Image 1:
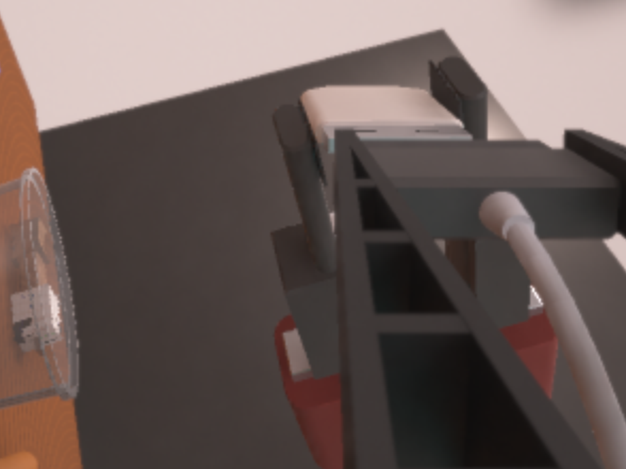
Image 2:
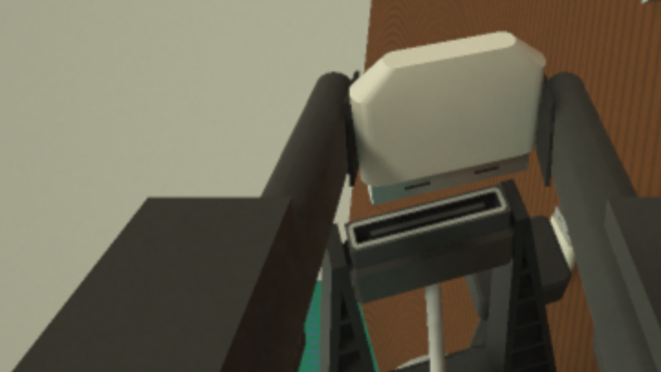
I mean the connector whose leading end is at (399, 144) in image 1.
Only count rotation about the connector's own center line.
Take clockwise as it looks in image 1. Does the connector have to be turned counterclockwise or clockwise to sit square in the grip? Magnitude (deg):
Counterclockwise, 17 degrees
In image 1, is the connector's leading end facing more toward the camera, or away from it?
Toward
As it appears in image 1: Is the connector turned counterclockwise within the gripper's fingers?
No
